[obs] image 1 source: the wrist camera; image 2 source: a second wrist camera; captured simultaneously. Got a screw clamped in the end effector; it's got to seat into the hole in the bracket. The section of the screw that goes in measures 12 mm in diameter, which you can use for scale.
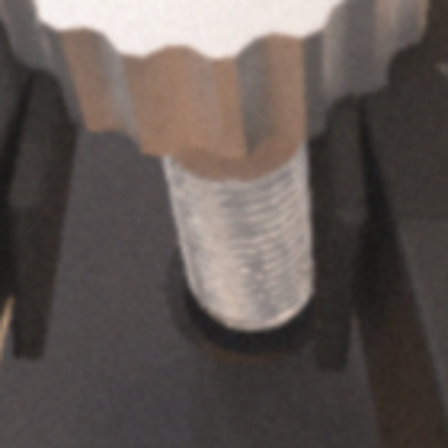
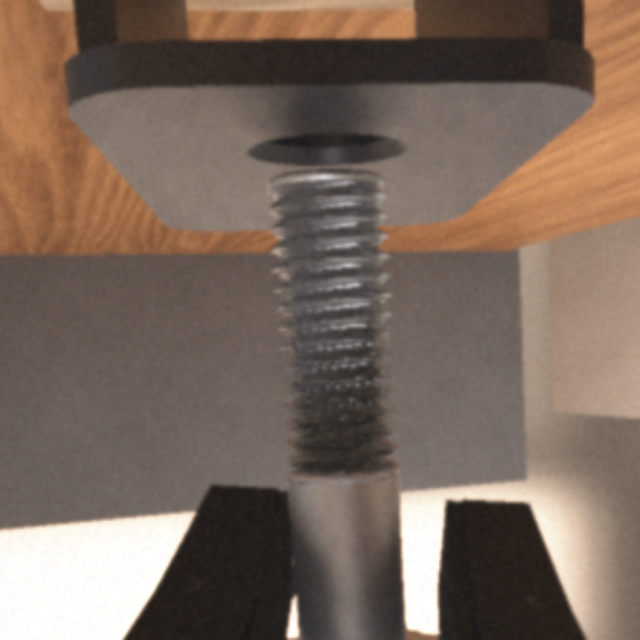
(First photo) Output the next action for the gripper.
It's lined up and straight, so slide it straight in.
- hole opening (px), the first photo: [250, 282]
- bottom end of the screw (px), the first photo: [253, 270]
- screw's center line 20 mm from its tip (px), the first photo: [240, 171]
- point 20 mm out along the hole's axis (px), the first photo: [238, 185]
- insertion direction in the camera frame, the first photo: [0.03, 0.58, 0.81]
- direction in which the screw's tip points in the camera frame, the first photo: [0.03, 0.58, 0.81]
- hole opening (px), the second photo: [328, 151]
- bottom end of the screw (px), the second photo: [325, 178]
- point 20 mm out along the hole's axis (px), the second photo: [340, 355]
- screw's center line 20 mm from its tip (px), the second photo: [337, 381]
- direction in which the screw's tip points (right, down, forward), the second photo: [-0.05, -0.99, -0.15]
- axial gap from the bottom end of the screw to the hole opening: 3 mm
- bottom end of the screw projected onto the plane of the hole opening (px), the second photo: [324, 151]
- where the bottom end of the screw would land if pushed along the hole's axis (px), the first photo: [254, 282]
